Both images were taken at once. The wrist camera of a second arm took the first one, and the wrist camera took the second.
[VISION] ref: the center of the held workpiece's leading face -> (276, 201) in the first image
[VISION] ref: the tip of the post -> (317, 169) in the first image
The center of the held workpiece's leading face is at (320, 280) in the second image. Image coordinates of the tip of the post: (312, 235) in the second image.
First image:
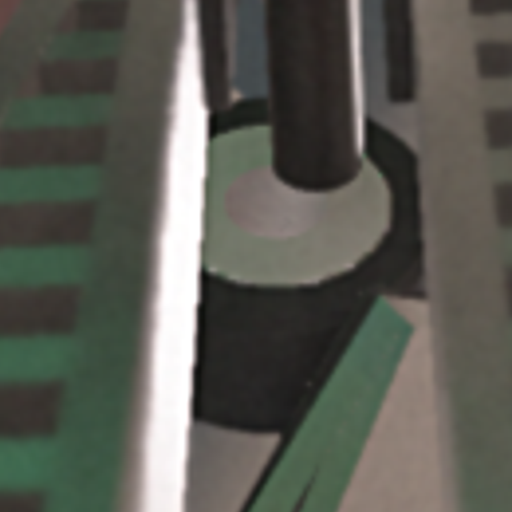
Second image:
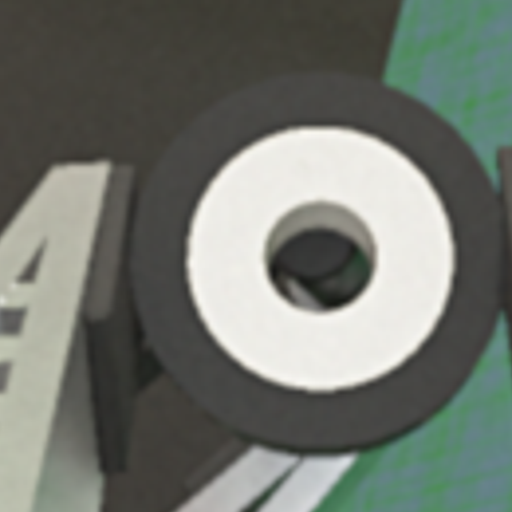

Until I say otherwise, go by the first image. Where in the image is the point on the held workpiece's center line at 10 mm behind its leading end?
(274, 293)
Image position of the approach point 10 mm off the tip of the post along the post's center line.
(321, 271)
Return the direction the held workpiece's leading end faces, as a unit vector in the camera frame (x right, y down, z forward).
[0.03, -0.84, -0.55]
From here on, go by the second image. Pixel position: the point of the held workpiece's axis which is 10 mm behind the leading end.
(320, 260)
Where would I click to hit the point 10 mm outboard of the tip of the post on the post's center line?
(295, 216)
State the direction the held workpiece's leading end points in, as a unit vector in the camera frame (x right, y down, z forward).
[-0.01, 0.20, 0.98]
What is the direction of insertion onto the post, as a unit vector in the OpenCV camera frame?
[0.12, 0.18, 0.98]
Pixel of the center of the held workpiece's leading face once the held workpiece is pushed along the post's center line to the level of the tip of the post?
(322, 283)
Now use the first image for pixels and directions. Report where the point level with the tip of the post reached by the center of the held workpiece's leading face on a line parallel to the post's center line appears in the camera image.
(275, 184)
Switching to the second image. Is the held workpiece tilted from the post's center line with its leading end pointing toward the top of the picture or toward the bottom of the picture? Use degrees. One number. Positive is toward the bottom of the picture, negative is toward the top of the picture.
1
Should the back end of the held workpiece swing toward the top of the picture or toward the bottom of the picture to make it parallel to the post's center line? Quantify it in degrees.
down, 1°
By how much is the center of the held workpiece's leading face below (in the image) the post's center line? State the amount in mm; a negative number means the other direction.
3.6
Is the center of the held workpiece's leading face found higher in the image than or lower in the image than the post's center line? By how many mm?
lower, 3.6 mm
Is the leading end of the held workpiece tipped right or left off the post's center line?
left
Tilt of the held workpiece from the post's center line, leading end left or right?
left
